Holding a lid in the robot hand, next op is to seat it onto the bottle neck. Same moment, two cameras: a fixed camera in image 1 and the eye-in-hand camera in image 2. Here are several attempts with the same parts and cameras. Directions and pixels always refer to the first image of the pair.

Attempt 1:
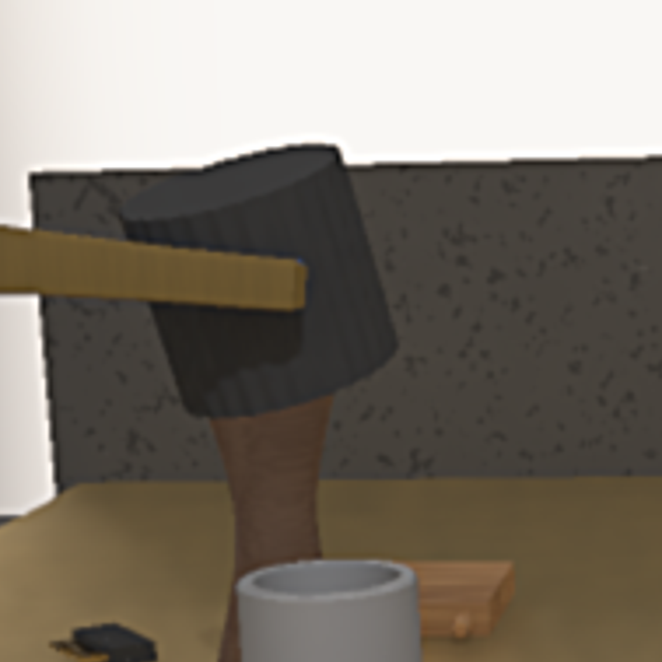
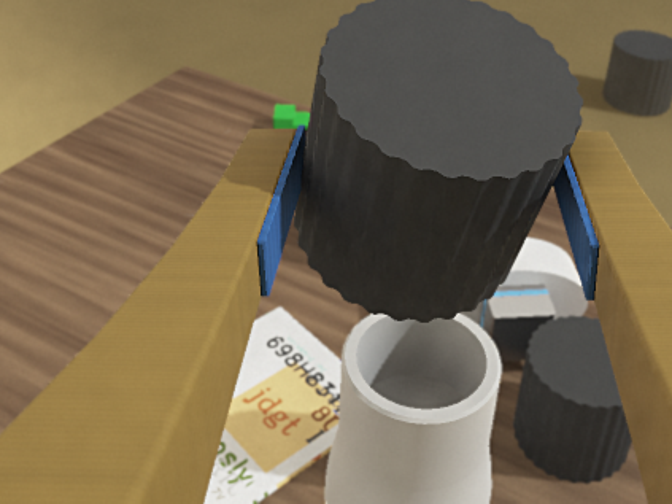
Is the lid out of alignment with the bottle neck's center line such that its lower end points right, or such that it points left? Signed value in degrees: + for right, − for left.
13.6
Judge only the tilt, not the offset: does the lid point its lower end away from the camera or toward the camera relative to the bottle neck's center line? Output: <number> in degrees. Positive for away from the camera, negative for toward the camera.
9.4
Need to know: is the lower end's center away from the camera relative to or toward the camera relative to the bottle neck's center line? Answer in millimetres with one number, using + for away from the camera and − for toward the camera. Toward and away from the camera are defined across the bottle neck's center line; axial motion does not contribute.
4.2
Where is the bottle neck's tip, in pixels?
x=327, y=577
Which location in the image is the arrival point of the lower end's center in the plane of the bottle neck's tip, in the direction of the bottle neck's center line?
x=303, y=573
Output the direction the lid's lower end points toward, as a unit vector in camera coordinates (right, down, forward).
[0.24, 0.88, 0.40]

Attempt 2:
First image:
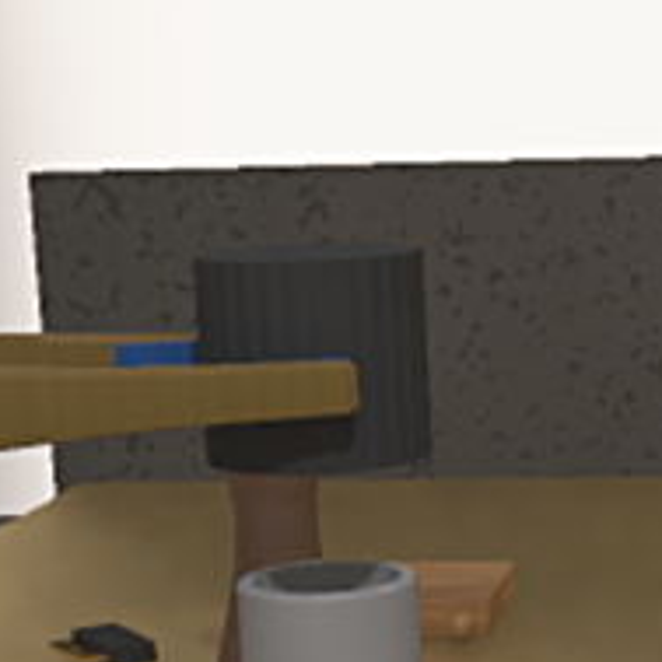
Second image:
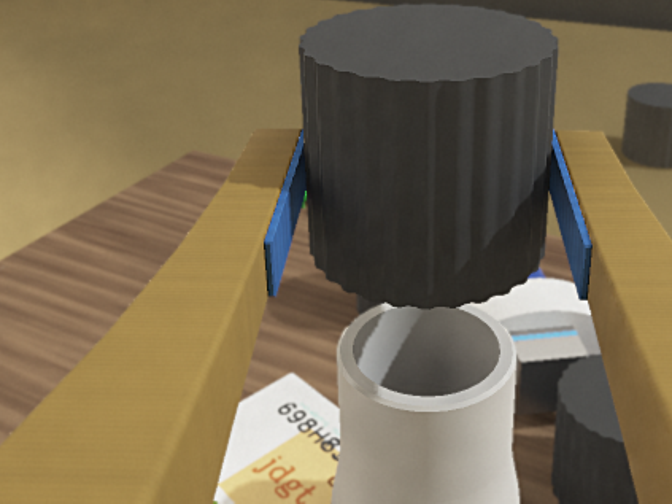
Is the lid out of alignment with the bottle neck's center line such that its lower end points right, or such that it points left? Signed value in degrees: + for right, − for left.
0.0
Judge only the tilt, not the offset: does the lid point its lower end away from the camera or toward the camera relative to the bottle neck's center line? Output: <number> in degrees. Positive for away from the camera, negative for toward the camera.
0.0
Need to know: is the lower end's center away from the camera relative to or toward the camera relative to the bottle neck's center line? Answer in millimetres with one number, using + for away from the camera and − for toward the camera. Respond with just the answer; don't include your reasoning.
0.0
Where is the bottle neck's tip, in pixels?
x=327, y=577
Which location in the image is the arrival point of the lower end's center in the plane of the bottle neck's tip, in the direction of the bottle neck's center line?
x=327, y=577
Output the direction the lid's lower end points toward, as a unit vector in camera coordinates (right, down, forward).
[0.03, 0.97, 0.23]

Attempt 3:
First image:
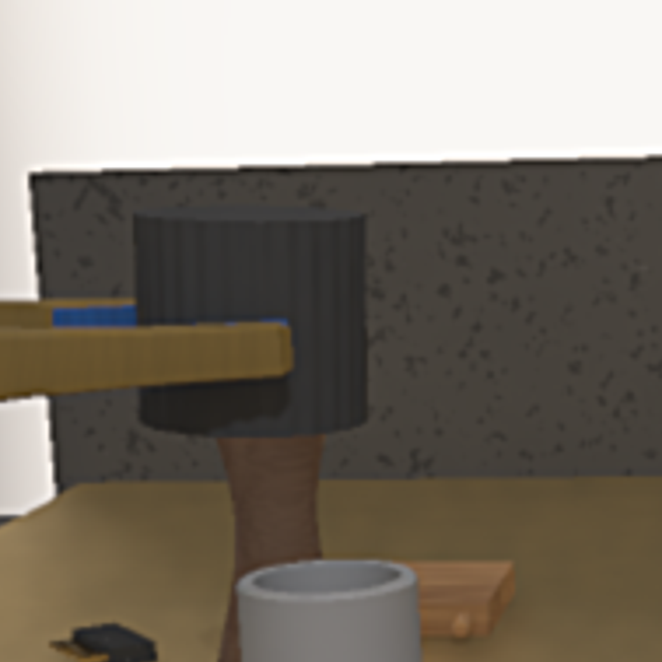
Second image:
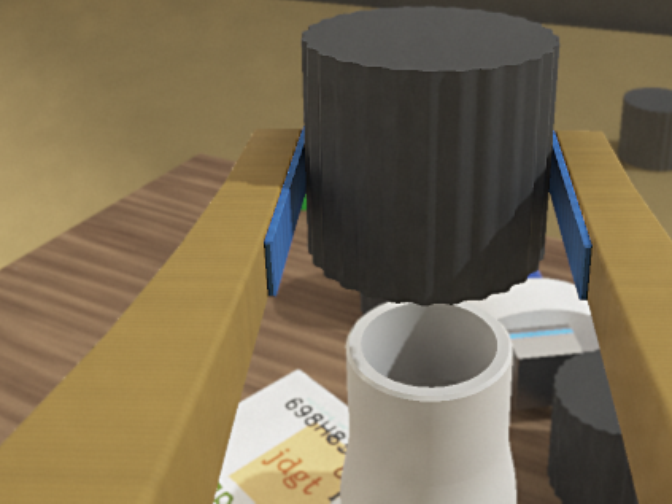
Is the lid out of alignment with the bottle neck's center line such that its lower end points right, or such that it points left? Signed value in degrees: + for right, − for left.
-2.8
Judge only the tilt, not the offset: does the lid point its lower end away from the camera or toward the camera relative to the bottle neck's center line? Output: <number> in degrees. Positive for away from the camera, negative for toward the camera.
0.5
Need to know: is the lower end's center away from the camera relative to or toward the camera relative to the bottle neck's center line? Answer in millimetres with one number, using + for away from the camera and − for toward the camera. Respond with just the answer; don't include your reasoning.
-0.2
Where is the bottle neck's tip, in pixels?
x=327, y=577
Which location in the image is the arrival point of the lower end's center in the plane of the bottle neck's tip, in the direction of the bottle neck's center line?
x=264, y=581
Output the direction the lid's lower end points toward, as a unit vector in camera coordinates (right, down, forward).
[-0.02, 0.97, 0.23]

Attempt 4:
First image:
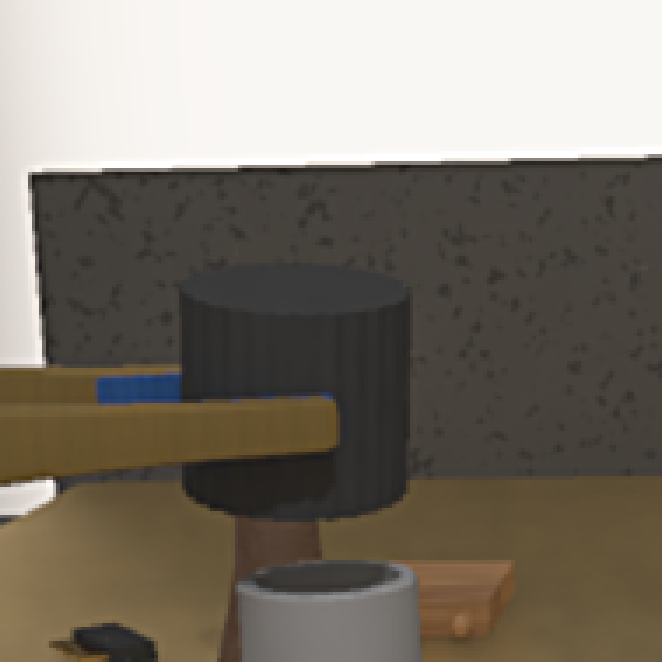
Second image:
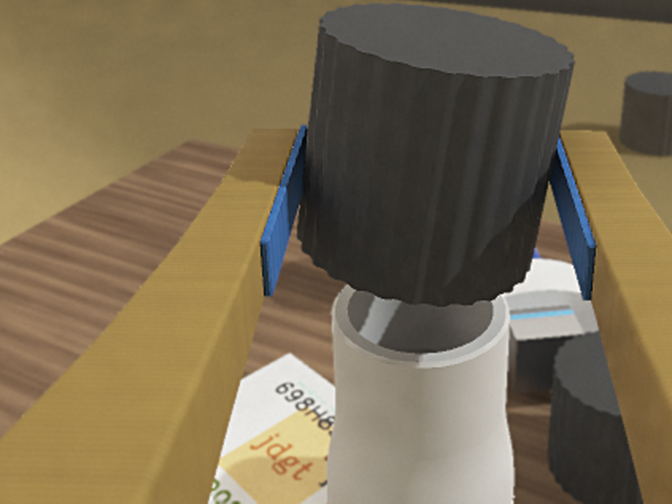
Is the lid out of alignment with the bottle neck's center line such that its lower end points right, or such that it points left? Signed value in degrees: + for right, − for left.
-3.5
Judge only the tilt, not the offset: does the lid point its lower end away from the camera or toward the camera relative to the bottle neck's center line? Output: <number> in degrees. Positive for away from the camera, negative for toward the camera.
7.9
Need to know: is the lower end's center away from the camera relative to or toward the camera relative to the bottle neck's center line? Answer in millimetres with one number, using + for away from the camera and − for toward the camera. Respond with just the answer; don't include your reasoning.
0.5
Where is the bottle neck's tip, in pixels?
x=327, y=577
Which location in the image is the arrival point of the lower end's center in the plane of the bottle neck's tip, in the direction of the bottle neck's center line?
x=301, y=578
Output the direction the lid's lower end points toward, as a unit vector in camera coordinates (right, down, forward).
[-0.05, 0.93, 0.35]

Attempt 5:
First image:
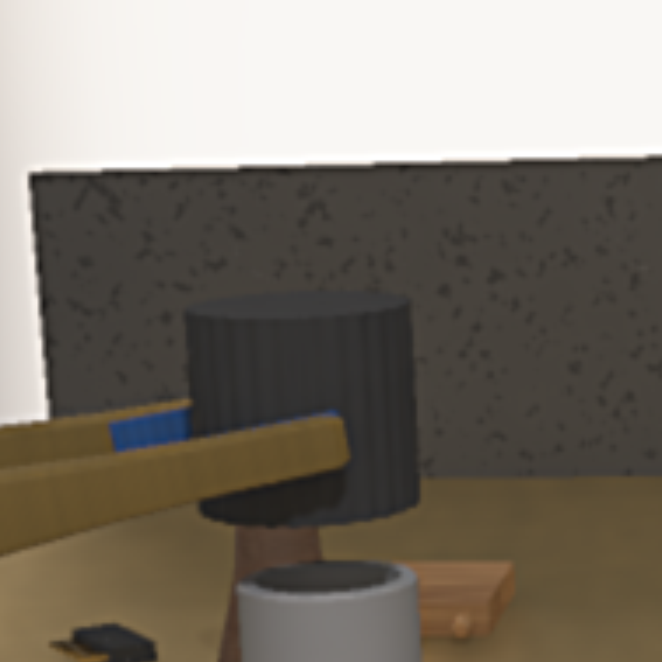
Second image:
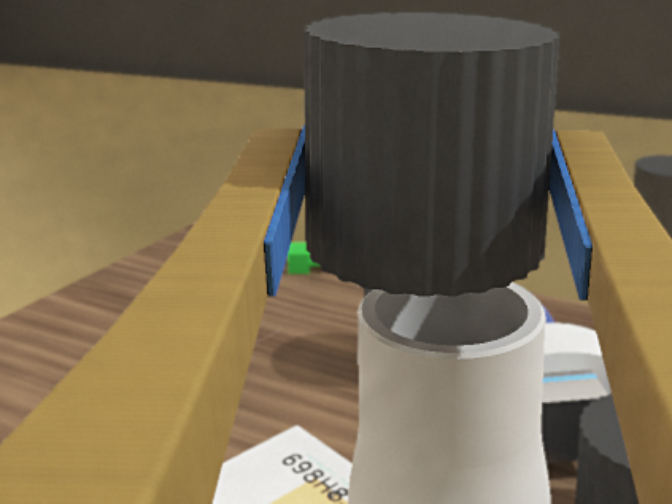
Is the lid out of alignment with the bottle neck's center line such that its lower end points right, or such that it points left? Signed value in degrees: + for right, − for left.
-0.1
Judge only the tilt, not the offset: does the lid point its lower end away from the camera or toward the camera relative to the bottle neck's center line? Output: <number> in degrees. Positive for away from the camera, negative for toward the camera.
1.3
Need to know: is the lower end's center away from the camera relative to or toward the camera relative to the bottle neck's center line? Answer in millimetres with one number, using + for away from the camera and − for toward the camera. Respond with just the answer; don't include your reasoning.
3.7
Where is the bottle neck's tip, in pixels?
x=327, y=577
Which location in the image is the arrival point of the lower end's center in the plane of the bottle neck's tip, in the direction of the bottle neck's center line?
x=314, y=573
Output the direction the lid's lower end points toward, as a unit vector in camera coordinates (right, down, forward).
[0.03, 0.97, 0.25]
